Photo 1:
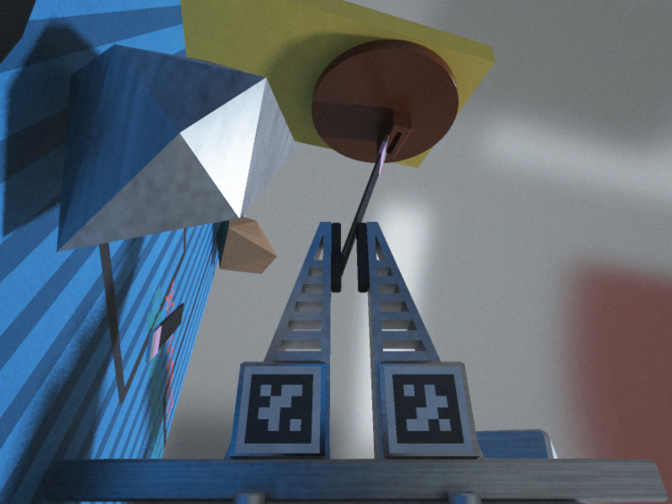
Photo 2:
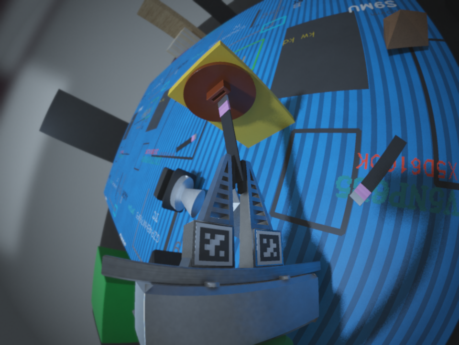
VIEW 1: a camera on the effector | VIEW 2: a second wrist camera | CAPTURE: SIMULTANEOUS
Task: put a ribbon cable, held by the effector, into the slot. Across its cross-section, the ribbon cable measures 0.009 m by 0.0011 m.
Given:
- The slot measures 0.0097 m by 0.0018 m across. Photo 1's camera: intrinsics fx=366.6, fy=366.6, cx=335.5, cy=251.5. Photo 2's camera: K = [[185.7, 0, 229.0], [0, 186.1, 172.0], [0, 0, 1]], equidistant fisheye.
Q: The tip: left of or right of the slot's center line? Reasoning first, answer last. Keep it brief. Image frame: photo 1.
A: Tip at (385, 146), slot at (393, 143)
Gap along the axis ≈ 1.1 mm
Pushed straight in, it lands at (385, 143)
Its miss has a component of 8.2 px left
Scale that way ≈ 3.17 px/mm
Offset = 8.2 / 3.17 = 2.6 mm
=> Left

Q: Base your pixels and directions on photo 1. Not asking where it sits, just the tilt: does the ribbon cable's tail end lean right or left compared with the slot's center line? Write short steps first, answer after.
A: Tip at (385, 146)
30 mm back along its center line: (361, 211)
If it were straight, that would be at (387, 228)
The difference has a component of 24.4 px left
At about 3.64 px/mm, that's 24.4 / 3.64 = 6.7 mm
Its tail end leans asin(6.7 / 30) = 13° that way, so its tip points right
=> Left

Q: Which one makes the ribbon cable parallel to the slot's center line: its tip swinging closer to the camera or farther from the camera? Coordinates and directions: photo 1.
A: Closer

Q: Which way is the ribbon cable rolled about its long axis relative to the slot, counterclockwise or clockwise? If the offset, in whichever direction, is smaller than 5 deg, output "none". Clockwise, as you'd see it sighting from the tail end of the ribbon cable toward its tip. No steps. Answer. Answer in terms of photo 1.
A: Counterclockwise
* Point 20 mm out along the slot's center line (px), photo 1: (395, 195)
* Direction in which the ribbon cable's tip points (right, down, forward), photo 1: [0.30, -0.75, 0.59]
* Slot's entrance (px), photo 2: (218, 96)
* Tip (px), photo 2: (222, 98)
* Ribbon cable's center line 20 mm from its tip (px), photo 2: (228, 129)
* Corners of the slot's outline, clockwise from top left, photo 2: (211, 100), (223, 90), (225, 92), (213, 101)
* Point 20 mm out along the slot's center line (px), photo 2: (219, 119)
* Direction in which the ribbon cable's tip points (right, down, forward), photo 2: [-0.17, -0.96, 0.21]
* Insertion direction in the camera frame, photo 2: [-0.06, -0.86, 0.50]
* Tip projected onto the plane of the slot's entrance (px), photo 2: (222, 97)

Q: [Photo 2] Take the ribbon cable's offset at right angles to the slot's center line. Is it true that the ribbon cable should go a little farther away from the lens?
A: No

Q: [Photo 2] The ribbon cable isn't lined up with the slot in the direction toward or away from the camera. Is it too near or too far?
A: Too far
